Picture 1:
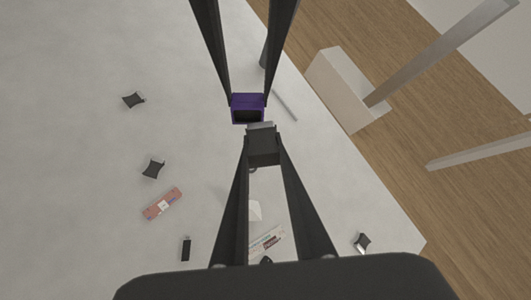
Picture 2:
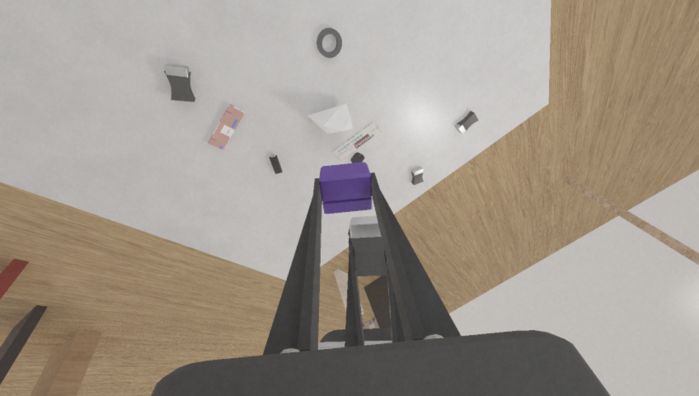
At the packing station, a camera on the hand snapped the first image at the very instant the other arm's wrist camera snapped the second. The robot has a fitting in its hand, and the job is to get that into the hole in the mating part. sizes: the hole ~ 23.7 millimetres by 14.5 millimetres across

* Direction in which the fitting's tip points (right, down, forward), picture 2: [-0.12, -0.95, -0.29]

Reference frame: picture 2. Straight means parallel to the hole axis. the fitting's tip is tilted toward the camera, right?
no

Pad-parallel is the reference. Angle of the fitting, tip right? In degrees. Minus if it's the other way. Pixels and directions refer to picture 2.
-0.6
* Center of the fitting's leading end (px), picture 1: [261, 128]
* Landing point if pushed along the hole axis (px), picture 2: [365, 202]
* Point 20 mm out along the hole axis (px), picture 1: [247, 133]
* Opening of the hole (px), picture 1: [247, 117]
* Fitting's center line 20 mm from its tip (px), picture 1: [262, 142]

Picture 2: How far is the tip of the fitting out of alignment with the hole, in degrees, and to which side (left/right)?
2.0 degrees, left
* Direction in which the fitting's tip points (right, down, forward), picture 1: [-0.07, -0.65, 0.76]
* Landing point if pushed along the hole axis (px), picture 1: [260, 116]
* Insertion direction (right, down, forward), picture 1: [-0.03, -0.79, 0.61]
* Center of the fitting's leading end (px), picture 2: [366, 219]
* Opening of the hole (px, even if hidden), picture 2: [347, 203]
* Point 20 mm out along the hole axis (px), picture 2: [349, 228]
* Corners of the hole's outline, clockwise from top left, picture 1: [233, 110], [261, 110], [260, 122], [235, 122]
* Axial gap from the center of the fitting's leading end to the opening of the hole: 14.1 mm
